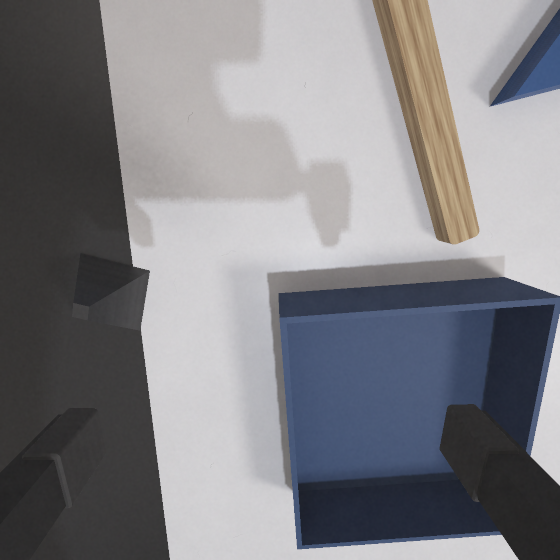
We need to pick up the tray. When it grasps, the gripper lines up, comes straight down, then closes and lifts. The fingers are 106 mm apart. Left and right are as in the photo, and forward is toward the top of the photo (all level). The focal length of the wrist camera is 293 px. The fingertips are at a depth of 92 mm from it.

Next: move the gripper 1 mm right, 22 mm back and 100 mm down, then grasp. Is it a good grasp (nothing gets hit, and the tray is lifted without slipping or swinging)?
Yes.

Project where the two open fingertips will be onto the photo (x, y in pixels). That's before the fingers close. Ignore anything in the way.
[194, 342] and [355, 341]
